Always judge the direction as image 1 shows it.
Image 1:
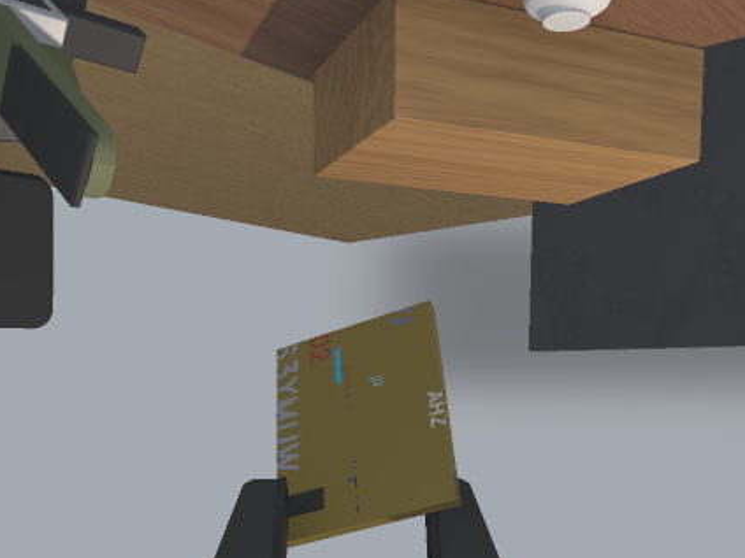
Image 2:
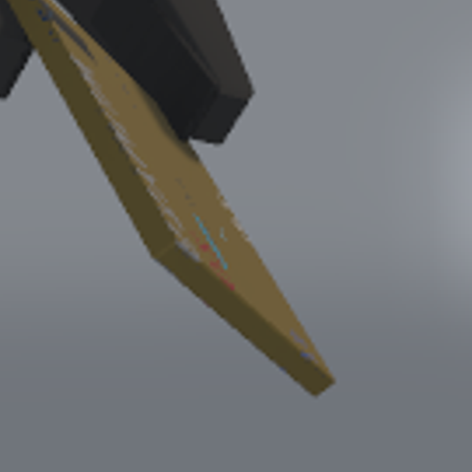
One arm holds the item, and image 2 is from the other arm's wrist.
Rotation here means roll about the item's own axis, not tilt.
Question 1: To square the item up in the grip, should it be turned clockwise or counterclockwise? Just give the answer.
Clockwise
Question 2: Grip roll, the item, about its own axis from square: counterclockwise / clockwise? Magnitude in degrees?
23 degrees counterclockwise
